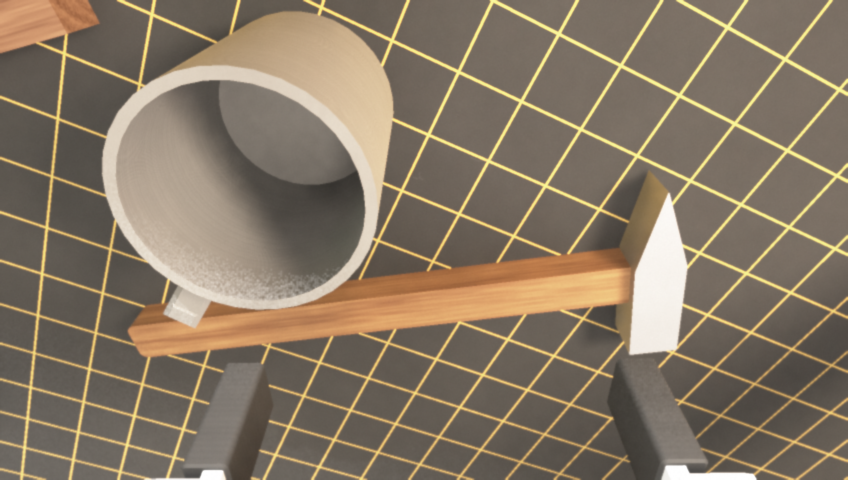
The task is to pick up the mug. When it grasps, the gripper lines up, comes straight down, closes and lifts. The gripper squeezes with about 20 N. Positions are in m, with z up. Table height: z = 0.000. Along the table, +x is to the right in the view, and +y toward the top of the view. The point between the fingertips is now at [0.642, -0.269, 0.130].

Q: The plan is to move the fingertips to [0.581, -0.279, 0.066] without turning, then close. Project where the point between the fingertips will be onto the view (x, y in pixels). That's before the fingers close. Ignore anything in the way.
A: [263, 270]

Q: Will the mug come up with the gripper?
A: Yes.

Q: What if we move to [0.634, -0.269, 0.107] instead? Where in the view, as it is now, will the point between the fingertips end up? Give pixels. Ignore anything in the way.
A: [410, 323]

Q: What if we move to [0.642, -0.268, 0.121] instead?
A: [439, 354]
